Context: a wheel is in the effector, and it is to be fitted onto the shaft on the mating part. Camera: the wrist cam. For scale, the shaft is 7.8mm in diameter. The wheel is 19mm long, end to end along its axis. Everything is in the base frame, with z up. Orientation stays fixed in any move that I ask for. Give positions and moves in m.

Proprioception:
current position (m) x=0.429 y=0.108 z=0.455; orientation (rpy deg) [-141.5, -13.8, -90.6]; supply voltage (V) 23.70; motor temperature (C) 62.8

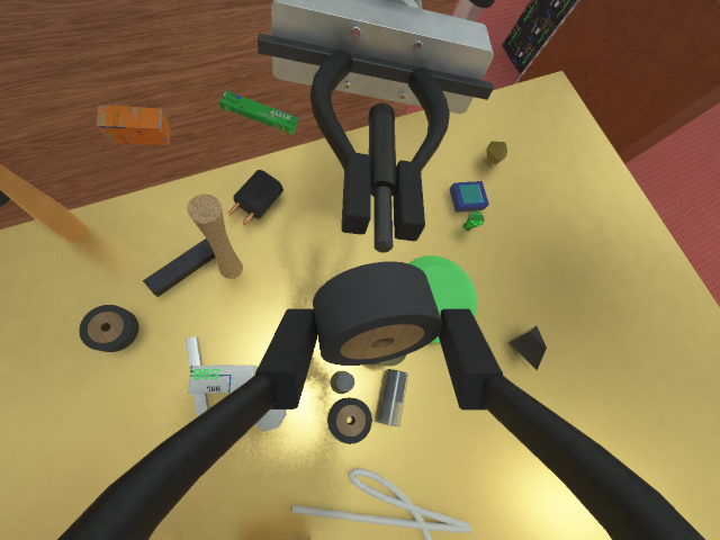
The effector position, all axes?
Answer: x=0.429 y=0.108 z=0.455
